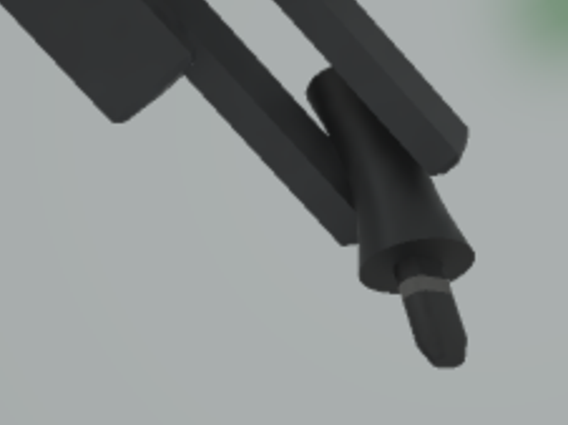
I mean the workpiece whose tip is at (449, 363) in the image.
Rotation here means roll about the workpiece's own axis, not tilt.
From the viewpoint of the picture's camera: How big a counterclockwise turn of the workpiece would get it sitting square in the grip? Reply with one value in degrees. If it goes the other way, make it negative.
-10
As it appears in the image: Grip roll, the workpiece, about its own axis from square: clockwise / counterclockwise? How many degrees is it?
10° counterclockwise
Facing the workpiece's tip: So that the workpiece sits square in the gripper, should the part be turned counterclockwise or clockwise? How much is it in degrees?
10° clockwise
